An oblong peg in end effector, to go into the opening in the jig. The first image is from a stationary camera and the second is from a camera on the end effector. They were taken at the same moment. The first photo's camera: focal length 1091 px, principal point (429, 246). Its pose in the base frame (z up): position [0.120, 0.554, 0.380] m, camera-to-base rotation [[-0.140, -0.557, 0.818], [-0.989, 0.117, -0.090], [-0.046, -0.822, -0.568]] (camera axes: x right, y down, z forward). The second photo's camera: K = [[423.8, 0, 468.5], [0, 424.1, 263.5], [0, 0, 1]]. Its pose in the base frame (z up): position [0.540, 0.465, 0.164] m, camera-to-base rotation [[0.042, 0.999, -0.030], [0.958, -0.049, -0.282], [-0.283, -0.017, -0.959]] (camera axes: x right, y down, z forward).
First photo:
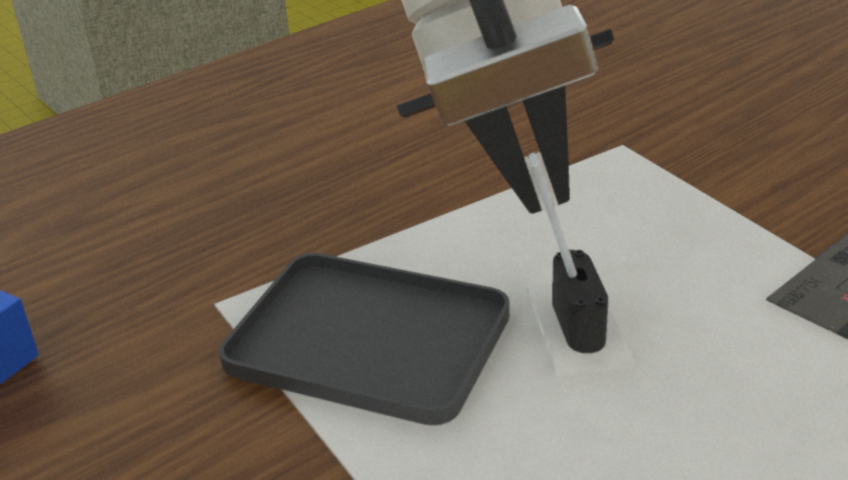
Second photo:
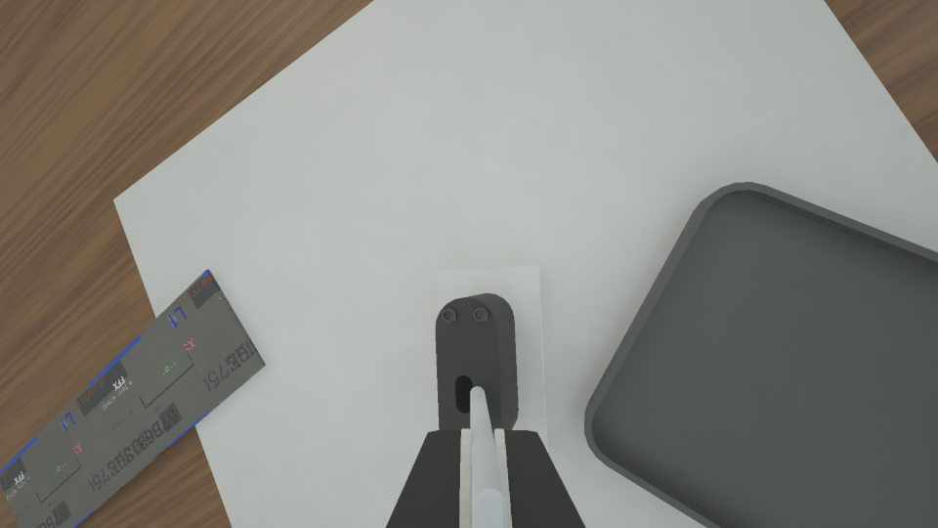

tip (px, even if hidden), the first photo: (571, 271)
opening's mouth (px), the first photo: (580, 274)
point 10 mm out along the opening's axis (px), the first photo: (581, 259)
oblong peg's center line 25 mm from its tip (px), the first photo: (560, 238)
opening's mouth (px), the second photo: (464, 394)
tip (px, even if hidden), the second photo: (477, 403)
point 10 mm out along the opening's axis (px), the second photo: (454, 403)
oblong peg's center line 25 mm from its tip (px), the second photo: (479, 423)
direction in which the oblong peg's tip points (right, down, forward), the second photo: [0.00, 0.12, 0.99]
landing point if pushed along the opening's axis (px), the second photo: (478, 402)
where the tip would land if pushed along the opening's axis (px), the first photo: (571, 272)
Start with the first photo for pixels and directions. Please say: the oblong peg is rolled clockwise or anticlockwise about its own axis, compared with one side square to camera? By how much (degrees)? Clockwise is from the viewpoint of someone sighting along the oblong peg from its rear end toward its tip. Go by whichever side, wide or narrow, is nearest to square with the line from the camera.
0°
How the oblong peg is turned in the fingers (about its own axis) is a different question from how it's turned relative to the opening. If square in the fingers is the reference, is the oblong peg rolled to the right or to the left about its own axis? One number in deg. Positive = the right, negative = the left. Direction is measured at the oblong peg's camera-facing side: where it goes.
0
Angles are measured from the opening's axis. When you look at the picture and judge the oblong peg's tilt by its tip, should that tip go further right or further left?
The tip should go further left.
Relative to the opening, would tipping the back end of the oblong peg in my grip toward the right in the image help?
Yes
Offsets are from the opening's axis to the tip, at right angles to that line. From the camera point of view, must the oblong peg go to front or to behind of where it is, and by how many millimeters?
To front, 1.1 mm
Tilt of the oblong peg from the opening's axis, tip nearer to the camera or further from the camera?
further
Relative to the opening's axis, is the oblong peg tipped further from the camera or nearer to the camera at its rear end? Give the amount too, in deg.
10° nearer
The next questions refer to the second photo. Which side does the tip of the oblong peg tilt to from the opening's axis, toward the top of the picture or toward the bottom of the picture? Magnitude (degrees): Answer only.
6° down
